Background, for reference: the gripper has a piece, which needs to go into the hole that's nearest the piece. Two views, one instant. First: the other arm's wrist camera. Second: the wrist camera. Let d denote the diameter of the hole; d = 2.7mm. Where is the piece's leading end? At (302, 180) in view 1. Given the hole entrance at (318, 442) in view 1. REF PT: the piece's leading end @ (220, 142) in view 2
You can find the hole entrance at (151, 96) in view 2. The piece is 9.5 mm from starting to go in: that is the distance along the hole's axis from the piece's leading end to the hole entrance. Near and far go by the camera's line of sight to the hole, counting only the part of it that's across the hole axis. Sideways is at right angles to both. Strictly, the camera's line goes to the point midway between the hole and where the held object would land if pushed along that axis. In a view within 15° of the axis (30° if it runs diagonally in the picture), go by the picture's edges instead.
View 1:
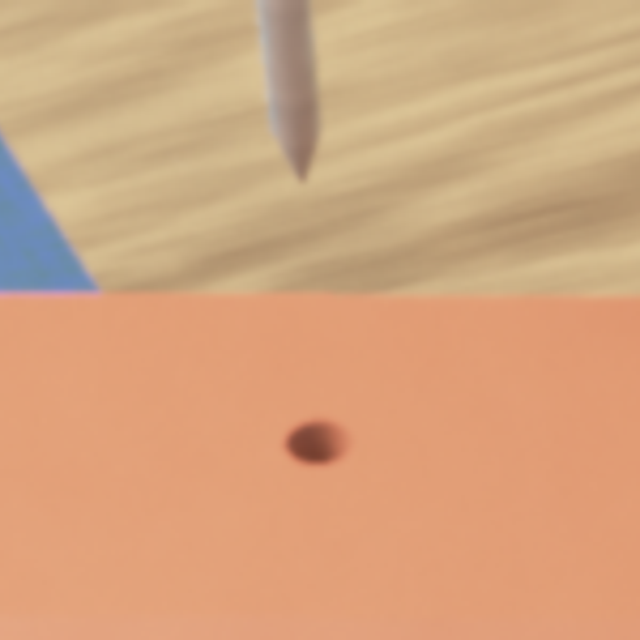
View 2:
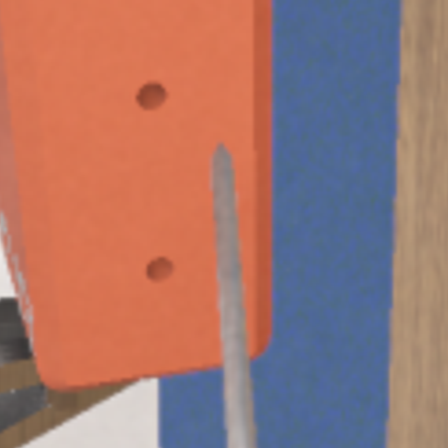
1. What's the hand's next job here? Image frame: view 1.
Tilt the piece's back end 12° away from the viewer, pivoting on its tip. Shift the piece 1 mm to the left and 4 mm toward the viewer. Then guide it straight in.
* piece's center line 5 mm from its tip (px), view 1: (292, 81)
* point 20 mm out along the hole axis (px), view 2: (206, 214)
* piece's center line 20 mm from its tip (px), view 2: (230, 283)
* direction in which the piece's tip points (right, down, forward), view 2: [-0.05, -0.70, 0.72]
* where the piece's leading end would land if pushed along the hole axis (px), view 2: (194, 90)
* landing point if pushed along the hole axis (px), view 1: (324, 380)
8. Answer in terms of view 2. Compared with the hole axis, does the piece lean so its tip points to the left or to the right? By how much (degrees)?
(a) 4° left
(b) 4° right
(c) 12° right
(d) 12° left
c
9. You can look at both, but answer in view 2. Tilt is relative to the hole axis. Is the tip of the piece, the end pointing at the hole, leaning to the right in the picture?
Yes
